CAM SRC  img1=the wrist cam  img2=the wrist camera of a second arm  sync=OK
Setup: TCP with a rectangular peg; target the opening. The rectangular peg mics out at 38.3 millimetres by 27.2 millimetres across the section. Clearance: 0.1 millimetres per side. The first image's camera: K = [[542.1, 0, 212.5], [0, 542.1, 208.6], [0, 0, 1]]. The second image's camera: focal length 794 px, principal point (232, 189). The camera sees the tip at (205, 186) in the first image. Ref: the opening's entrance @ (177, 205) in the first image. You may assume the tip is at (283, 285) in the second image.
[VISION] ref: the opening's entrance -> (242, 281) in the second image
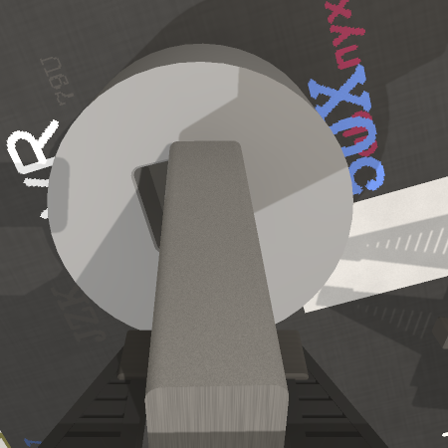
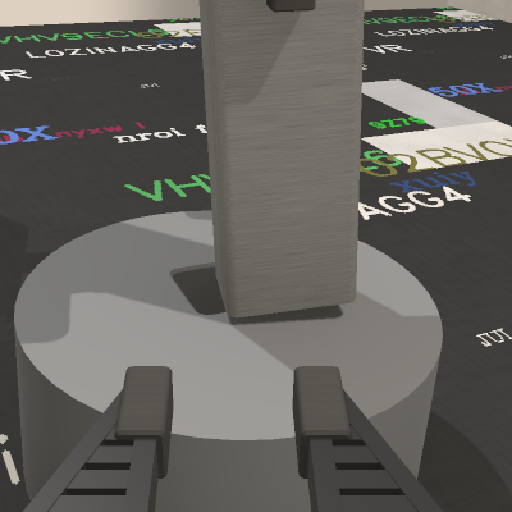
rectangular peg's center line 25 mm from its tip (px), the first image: (206, 218)
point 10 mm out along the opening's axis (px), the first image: (176, 215)
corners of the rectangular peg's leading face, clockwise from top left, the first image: (169, 141), (241, 140), (238, 227), (172, 228)
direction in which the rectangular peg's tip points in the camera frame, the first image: [-0.03, -0.49, 0.87]
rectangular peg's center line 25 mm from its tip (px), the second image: (282, 211)
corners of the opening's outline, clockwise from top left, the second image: (169, 270), (277, 253), (317, 293), (201, 314)
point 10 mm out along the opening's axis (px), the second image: (244, 253)
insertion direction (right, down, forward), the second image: [-0.05, 0.92, 0.39]
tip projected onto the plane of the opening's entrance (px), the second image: (282, 299)
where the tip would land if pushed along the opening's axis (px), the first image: (205, 181)
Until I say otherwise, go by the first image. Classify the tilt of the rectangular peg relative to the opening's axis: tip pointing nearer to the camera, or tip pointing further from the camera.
nearer
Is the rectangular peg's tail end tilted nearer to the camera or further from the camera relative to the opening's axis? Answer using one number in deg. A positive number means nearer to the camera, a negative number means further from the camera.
-6
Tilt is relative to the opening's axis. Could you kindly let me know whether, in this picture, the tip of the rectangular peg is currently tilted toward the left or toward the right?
The tip is tilted toward the left.
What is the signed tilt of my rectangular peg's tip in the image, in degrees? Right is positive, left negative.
-2°
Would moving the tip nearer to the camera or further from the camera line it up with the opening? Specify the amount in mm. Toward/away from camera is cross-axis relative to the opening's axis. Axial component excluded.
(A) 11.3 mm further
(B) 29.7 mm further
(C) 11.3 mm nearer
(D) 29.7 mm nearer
A
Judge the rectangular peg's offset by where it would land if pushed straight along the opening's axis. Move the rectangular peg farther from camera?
Yes
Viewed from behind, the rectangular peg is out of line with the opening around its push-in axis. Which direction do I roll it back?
Counterclockwise
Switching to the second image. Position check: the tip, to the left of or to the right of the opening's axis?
right
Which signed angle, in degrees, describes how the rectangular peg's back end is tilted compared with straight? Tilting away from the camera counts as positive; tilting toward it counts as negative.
-3°
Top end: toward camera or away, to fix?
away
